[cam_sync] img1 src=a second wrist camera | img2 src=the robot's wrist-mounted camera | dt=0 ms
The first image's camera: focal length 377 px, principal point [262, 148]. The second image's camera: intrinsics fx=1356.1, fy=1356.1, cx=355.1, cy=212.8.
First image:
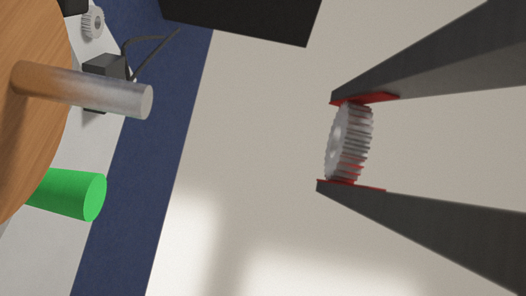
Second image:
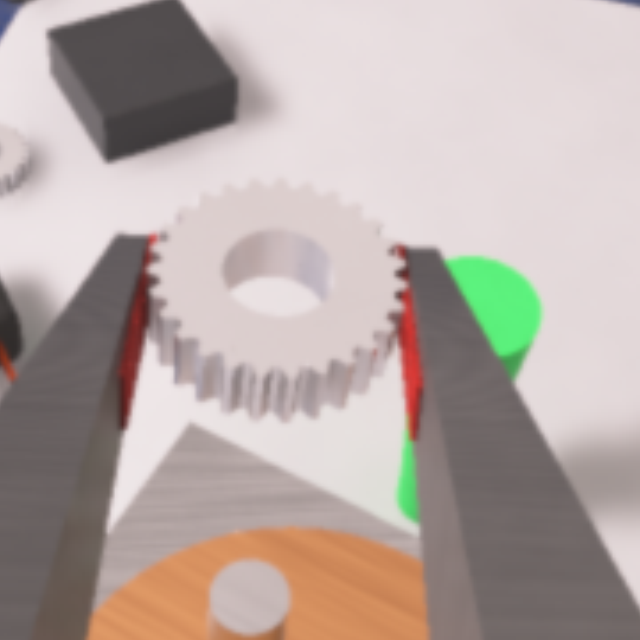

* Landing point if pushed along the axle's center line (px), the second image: [250, 590]
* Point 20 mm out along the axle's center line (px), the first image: [199, 112]
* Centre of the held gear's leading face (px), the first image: [335, 140]

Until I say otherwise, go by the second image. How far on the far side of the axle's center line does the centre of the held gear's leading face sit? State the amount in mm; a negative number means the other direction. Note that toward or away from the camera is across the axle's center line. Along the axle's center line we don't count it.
1.0

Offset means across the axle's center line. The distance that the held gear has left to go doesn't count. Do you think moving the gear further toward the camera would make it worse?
No
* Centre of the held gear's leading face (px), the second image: [273, 318]
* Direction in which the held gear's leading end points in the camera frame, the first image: [-0.98, -0.22, -0.03]
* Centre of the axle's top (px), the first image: [147, 102]

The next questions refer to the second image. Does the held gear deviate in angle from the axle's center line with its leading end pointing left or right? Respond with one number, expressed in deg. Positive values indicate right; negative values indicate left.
-1.4
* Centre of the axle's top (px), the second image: [249, 596]
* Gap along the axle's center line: 73.1 mm
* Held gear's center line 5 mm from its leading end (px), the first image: [347, 143]
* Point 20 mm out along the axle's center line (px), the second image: [254, 536]
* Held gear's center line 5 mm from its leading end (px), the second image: [276, 293]
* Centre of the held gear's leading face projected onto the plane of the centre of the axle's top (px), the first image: [147, 103]

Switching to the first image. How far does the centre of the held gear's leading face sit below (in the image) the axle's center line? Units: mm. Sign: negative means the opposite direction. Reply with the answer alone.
0.2
